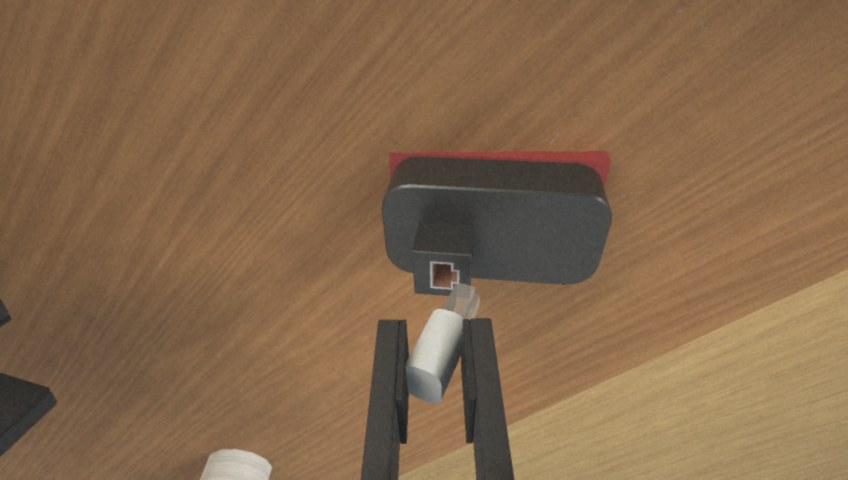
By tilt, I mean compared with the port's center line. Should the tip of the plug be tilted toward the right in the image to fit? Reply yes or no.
no
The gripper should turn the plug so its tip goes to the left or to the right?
So the tip goes to the left.
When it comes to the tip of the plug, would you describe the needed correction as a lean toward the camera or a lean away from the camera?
Away
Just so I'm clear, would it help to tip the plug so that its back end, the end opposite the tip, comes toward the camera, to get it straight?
Yes
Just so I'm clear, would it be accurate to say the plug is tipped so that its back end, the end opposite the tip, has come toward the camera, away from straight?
No
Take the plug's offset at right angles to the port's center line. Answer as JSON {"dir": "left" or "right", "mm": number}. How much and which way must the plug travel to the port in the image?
{"dir": "left", "mm": 9.3}
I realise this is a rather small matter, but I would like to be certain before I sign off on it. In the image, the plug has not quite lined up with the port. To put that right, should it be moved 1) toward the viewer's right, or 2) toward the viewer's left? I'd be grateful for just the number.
2
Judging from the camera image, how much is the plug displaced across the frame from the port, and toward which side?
9.3 mm toward the right
